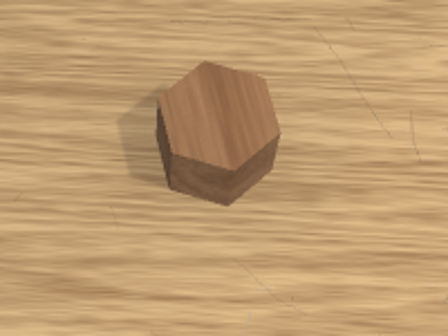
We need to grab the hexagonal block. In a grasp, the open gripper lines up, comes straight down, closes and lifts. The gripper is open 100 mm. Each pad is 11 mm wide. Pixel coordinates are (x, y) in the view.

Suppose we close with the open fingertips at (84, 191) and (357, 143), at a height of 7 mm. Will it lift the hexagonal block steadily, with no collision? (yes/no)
yes
